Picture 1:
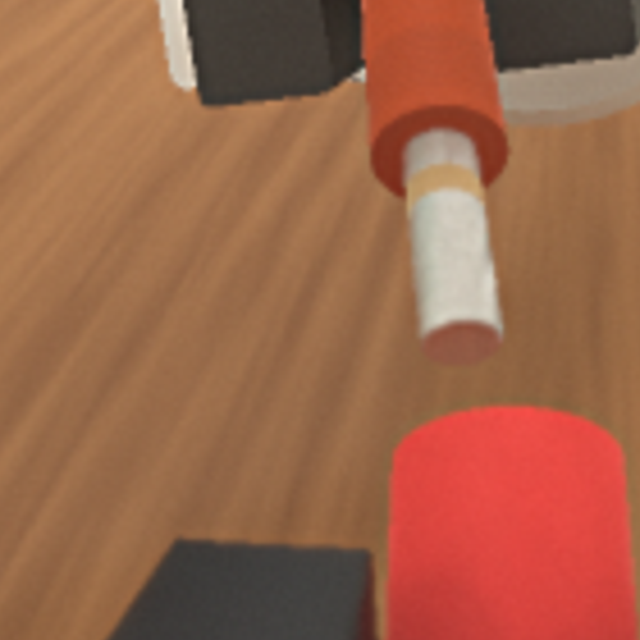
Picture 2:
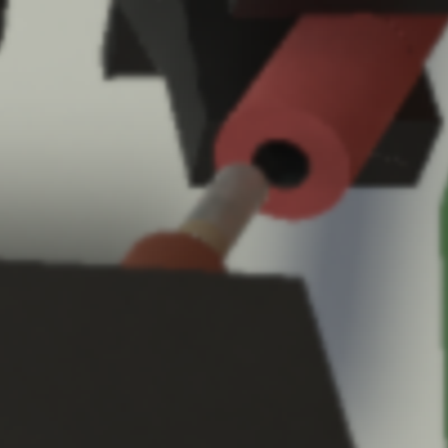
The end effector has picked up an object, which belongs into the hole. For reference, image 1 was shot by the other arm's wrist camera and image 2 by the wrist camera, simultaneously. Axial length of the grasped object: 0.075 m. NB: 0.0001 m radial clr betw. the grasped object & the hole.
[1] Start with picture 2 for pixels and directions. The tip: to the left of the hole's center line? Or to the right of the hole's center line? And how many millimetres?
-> 1.4 mm left
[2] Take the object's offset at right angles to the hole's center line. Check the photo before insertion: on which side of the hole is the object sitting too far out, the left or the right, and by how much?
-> The left, 1.4 mm
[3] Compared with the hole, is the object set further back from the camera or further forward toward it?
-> Further forward
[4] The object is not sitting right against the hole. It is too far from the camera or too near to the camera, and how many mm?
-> Too near to the camera, by 1.7 mm.
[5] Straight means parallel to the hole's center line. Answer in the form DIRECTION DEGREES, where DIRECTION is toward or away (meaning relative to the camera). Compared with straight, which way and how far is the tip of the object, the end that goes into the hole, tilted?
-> away 6.1
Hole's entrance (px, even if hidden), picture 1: (508, 467)
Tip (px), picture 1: (462, 343)
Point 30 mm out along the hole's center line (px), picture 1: (500, 25)
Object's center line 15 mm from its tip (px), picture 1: (435, 121)
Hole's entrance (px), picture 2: (281, 164)
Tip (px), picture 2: (241, 186)
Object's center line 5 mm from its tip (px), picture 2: (216, 222)
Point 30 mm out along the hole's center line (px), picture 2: (103, 430)
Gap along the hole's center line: 6.1 mm
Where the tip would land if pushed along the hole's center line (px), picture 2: (274, 138)
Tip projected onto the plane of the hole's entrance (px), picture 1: (461, 457)
